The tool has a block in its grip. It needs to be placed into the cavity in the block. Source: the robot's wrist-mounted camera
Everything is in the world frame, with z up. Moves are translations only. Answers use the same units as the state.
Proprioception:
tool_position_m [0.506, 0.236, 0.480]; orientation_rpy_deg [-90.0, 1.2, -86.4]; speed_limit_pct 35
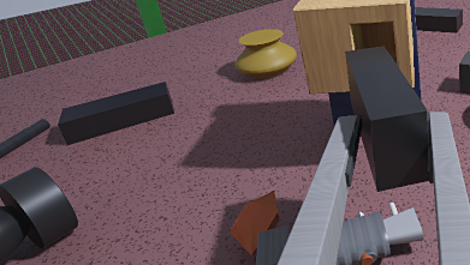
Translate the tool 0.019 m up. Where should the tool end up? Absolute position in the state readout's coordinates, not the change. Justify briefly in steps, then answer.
Now at [0.506, 0.236, 0.480]
Move by [0.000, 0.000, 0.019]
x: 0.506 + 0.000 = 0.506
y: 0.236 + 0.000 = 0.236
z: 0.480 + 0.019 = 0.499
Answer: [0.506, 0.236, 0.499]
